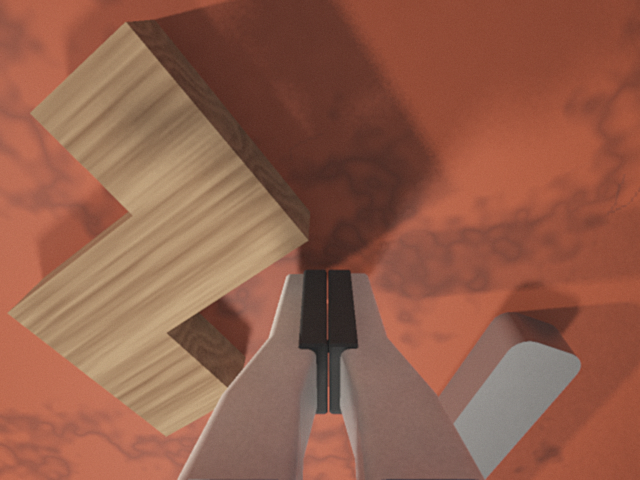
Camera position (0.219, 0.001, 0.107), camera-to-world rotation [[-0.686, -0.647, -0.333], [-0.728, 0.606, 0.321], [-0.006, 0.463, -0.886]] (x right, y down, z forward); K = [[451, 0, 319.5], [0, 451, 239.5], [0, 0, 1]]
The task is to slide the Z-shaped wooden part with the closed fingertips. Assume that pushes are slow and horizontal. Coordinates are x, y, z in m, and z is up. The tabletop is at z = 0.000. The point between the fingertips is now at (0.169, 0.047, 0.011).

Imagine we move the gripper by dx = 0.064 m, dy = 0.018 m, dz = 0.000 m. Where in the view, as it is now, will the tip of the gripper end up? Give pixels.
(76, 175)

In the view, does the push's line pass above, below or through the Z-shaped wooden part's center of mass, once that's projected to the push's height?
Above it

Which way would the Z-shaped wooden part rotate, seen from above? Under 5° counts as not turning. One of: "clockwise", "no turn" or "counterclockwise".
counterclockwise
